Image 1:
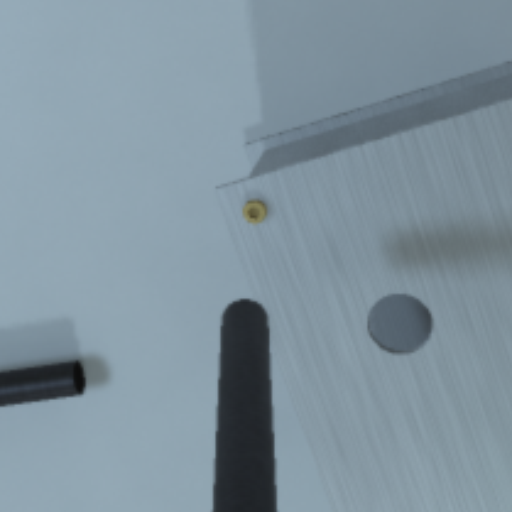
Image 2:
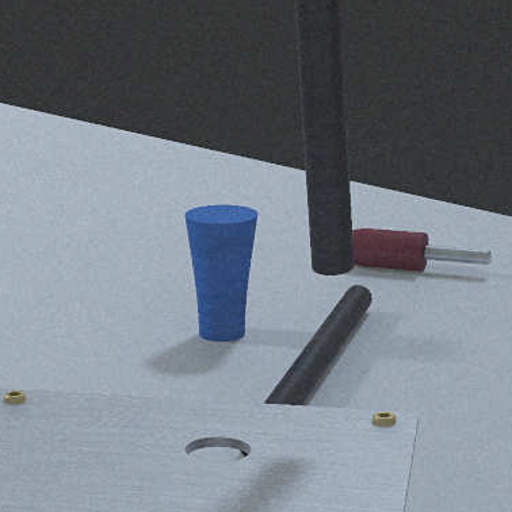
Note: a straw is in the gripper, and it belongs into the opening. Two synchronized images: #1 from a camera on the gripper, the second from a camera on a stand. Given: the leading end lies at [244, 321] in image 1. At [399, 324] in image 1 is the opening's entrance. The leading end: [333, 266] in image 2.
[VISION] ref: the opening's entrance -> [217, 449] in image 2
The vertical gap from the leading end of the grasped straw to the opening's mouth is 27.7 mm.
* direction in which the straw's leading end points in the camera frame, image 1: [0.00, -0.27, 0.96]

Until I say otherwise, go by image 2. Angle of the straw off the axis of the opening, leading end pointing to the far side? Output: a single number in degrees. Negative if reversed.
9

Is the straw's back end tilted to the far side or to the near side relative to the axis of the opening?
near side
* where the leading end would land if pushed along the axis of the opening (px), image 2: [330, 418]

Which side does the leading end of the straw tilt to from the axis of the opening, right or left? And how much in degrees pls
right, 4°
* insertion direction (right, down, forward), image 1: [0.16, -0.27, 0.95]

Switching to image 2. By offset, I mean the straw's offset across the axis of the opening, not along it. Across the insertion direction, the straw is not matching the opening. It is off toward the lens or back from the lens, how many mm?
Back from the lens, 15.0 mm.

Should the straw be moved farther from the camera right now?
No

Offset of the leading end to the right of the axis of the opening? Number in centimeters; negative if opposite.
1.90

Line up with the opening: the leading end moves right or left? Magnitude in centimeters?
left, 1.90 cm
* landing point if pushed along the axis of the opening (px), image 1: [271, 260]
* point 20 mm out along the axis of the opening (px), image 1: [393, 372]
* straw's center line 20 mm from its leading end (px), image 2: [326, 157]
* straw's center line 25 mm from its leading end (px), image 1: [244, 392]
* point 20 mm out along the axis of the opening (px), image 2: [217, 337]
